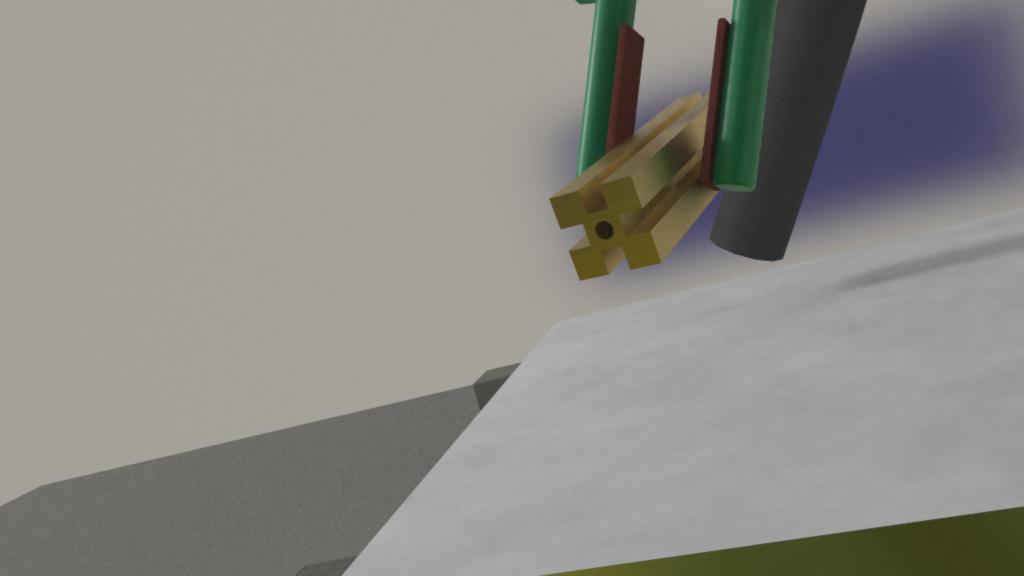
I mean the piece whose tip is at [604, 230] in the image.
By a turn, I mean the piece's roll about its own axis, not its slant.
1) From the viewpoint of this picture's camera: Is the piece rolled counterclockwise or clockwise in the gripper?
Counterclockwise
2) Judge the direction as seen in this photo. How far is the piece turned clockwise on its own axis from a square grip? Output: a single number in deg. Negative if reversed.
-16.2
